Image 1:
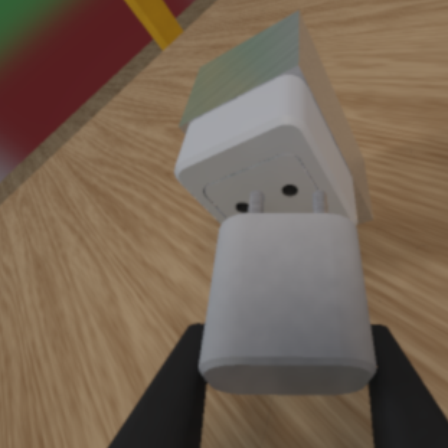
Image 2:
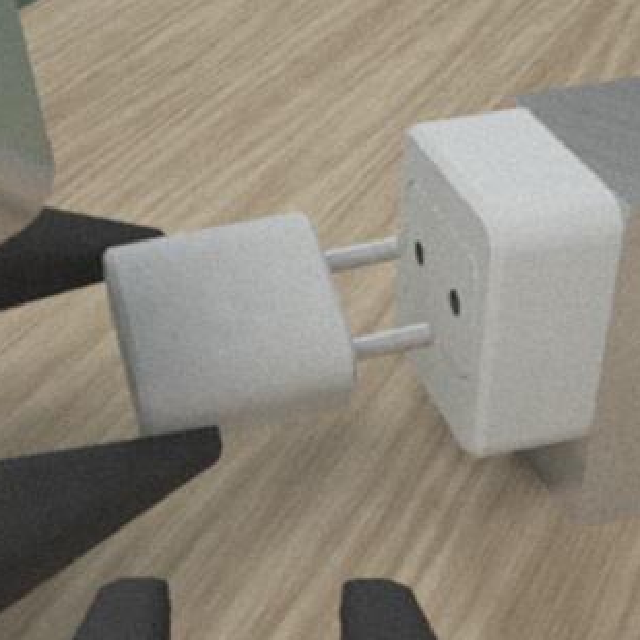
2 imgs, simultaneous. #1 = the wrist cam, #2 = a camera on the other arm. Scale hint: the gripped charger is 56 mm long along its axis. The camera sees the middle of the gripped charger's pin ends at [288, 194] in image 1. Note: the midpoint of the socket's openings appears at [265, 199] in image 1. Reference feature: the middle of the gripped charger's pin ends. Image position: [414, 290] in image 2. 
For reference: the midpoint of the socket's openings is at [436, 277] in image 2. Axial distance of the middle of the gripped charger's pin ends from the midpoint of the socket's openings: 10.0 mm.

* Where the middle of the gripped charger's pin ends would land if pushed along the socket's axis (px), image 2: [464, 281]
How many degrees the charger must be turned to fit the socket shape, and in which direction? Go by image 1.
28° counterclockwise
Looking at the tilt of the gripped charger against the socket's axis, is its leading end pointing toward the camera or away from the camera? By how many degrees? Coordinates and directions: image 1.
Toward, 1°
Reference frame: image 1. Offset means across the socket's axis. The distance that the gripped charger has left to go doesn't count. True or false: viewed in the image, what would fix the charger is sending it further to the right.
False
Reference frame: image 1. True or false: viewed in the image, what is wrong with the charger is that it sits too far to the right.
True
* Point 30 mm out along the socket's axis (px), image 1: [259, 270]
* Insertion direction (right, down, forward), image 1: [0.03, -0.79, 0.61]
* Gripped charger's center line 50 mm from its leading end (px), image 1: [287, 354]
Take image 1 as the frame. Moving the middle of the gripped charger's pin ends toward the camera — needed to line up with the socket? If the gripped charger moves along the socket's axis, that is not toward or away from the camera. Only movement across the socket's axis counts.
No
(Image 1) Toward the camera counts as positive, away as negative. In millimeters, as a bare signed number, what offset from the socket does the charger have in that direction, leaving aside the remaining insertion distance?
12.9
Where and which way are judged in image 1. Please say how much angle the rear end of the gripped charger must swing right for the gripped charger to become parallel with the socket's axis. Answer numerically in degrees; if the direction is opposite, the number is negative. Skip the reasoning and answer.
-1
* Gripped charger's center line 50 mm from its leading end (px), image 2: [156, 344]
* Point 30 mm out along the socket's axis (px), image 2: [294, 302]
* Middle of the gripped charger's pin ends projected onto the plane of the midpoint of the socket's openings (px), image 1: [289, 172]
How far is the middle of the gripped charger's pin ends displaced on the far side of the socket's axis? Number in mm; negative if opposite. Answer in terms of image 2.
-14.6
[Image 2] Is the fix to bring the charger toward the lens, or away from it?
Away from the lens, 14.6 mm.
